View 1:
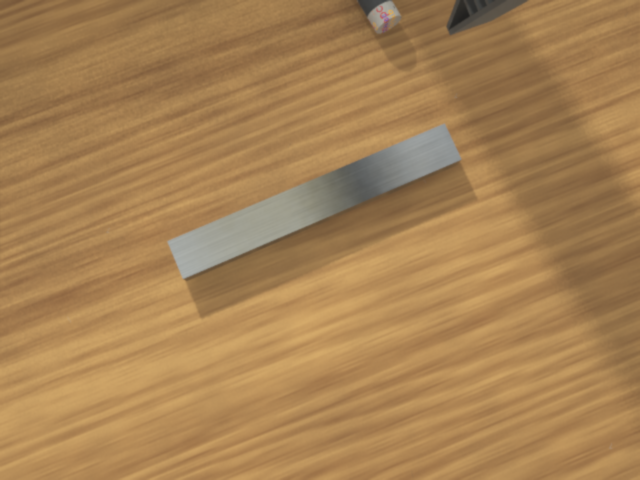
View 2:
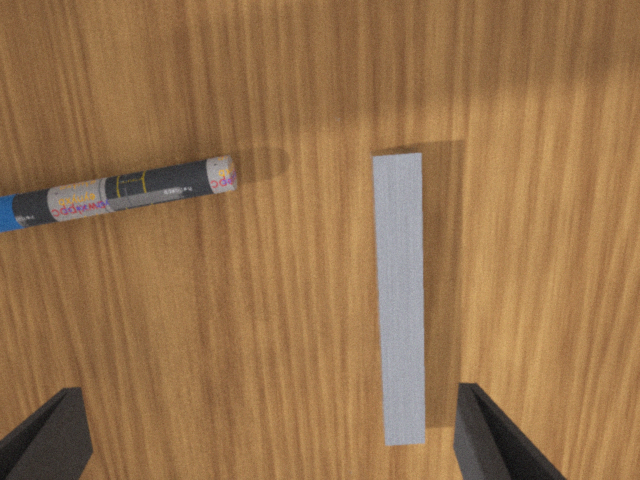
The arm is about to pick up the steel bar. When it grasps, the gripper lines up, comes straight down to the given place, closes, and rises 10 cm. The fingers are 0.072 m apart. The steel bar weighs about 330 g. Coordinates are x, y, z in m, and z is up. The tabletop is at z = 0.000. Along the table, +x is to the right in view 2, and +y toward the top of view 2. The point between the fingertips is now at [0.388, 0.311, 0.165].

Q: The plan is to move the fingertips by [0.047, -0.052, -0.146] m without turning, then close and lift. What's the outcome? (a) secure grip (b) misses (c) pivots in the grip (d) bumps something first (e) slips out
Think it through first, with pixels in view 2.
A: Open fingertips: [321, 310] and [473, 308]
Their height above the table: 0.020 m
Way in: clear.
Between the pads: nothing. They close 0.008 m short of it.
Answer: b
